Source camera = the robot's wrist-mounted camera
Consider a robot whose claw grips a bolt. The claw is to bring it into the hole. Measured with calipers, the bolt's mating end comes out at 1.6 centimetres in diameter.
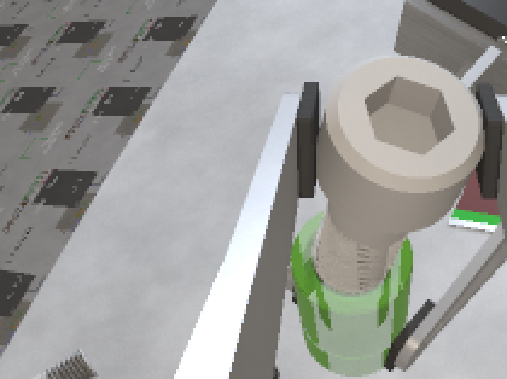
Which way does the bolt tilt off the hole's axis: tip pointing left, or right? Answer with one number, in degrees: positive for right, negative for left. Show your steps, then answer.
Tip at [350, 259]
50 mm back along its center line: [405, 124]
If it were straight, that would be at [344, 116]
The difference has a component of 60.9 px right
At about 6.63 px/mm, that's 60.9 / 6.63 = 9.2 mm
Its tail end leans asin(9.2 / 50) = 11° that way, so its tip points left
Answer: -11
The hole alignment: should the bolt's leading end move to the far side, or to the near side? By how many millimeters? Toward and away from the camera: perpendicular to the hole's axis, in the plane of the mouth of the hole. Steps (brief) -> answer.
Tip at [350, 259], hole at [351, 257]
Gap along the axis ≈ 5.6 mm
Pushed straight in, it lands at [350, 270]
Its miss has a component of 13.2 px to the near side
Scale that way ≈ 4.34 px/mm
Offset = 13.2 / 4.34 = 3.0 mm
Answer: 3.0 mm to the far side
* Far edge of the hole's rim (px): [350, 222]
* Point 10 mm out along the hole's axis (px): [350, 235]
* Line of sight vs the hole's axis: 26°
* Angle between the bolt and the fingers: 59°
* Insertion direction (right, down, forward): [0.00, 0.65, 0.76]
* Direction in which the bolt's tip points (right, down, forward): [-0.19, 0.62, 0.76]
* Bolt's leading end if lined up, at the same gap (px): [351, 245]
